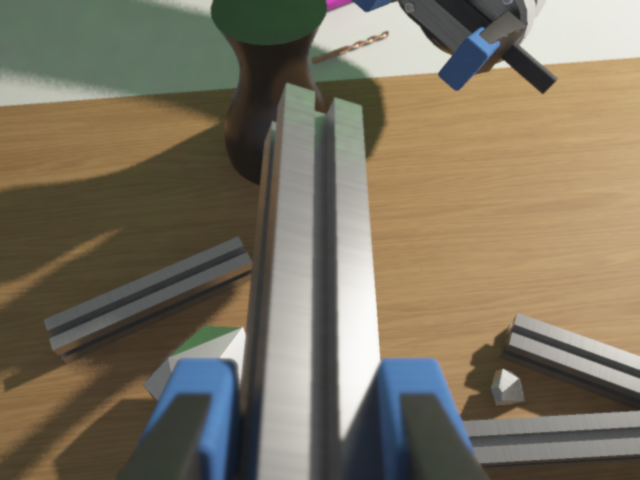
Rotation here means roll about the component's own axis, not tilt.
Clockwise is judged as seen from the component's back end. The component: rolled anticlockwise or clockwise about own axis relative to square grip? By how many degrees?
19.8 degrees clockwise
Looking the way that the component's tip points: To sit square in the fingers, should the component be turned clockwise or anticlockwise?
Anticlockwise
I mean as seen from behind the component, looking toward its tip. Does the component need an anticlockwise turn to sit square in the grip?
Yes
